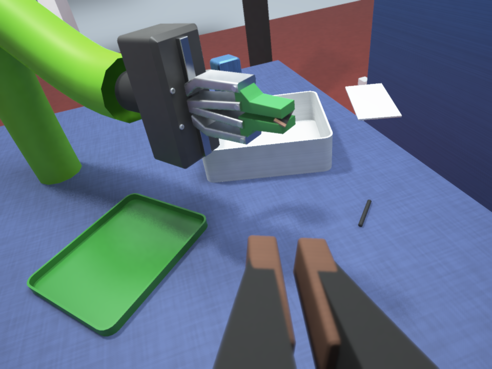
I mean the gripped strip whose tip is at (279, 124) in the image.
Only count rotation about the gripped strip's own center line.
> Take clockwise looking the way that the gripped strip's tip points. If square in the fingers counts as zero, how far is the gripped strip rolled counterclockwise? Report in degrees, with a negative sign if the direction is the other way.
31
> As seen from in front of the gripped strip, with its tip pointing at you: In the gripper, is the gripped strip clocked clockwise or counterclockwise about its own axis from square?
Clockwise
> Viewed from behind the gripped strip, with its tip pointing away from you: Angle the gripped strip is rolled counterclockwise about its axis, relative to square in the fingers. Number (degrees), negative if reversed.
31
